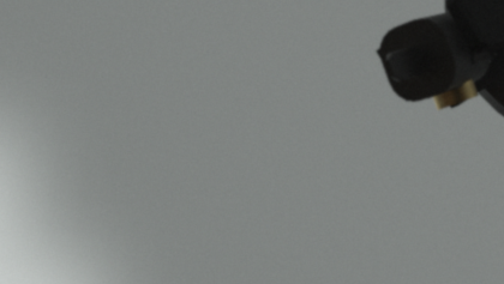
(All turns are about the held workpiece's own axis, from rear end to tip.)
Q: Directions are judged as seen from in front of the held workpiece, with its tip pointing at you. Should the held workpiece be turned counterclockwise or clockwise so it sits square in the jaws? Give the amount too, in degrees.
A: 13° counterclockwise
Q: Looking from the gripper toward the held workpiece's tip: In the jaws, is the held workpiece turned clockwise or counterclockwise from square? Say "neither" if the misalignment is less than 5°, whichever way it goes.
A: counterclockwise
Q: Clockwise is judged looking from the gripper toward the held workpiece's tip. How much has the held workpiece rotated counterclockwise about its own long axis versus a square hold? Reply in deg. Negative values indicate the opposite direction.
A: 13
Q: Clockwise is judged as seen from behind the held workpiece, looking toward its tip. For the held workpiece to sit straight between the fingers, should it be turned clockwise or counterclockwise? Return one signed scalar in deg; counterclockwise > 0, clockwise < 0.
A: -13
